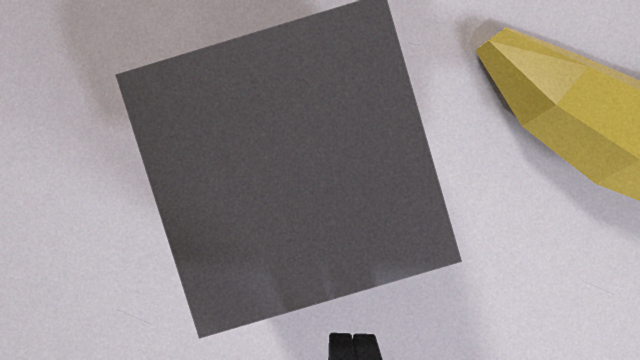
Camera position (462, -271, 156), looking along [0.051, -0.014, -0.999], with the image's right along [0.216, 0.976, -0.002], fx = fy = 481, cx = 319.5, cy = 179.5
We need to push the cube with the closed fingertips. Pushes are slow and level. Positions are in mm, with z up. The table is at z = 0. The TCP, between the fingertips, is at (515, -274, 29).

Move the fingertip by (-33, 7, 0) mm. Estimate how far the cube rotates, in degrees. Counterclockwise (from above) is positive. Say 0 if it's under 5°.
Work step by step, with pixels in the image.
The push goes from (351, 347) to (349, 224).
In the image, it goes mostly up.
The center of mass is at (297, 165).
The push's line passes right of the center of mass.
Pushing up, right of the center of mass, turns it counterclockwise.
Answer: 9

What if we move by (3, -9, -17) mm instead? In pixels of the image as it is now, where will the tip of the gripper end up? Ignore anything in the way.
(320, 340)

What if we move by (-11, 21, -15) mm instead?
(409, 277)
